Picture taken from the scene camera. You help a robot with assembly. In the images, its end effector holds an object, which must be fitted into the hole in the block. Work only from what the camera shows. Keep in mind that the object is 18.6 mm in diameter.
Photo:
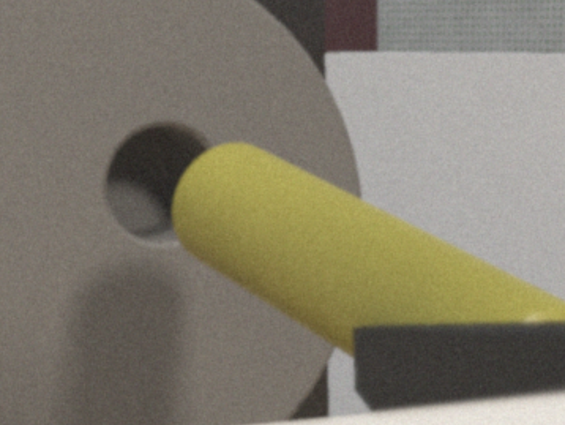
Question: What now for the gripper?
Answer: Swing the object's tail end 7° up in the image and 12° closer to the camera, pivoting on its leading end. Then guide it straight in.
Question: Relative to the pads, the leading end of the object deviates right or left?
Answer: Left
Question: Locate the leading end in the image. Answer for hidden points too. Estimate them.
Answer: (223, 201)
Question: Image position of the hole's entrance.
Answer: (163, 185)
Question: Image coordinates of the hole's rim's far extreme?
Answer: (216, 200)
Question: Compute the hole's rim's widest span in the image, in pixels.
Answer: 117 px
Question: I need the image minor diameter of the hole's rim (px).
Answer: 110 px
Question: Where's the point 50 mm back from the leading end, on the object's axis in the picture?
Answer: (419, 312)
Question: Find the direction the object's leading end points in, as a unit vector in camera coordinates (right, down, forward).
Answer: [-0.43, -0.33, 0.84]
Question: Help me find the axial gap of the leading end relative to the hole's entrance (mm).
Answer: 27.9 mm
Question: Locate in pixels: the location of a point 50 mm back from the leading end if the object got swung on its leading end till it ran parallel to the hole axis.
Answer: (365, 242)
